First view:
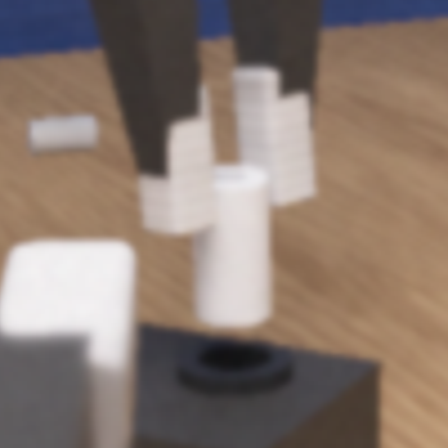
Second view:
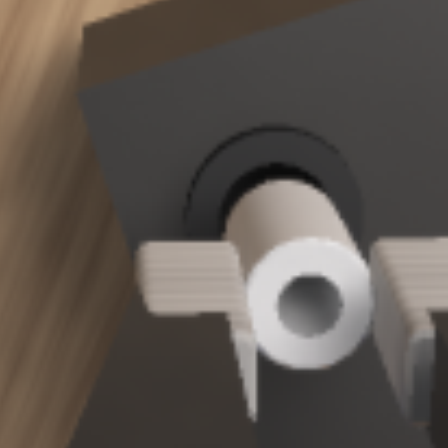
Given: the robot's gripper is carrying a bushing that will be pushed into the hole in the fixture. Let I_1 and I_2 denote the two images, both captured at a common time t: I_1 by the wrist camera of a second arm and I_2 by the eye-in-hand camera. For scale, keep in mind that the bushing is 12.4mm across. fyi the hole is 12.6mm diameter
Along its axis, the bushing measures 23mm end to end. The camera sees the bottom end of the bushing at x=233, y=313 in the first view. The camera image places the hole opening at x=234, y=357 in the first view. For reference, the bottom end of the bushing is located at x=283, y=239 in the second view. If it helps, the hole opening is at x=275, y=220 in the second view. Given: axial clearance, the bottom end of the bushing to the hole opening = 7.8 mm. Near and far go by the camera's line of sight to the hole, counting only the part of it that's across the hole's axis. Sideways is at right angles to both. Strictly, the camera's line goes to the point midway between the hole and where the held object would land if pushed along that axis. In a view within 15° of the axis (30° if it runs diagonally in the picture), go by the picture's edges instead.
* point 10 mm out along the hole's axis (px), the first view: x=232, y=300
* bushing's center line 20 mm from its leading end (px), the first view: x=230, y=195
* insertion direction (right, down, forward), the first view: [0.01, 0.93, 0.37]
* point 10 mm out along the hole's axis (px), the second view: x=285, y=244
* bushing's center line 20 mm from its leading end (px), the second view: x=305, y=295
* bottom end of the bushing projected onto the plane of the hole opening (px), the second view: x=275, y=220
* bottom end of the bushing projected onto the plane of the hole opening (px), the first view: x=234, y=357

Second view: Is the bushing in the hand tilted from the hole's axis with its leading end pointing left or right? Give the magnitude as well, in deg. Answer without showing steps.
0.0°

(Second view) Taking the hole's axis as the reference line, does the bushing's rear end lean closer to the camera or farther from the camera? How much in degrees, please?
0.0°
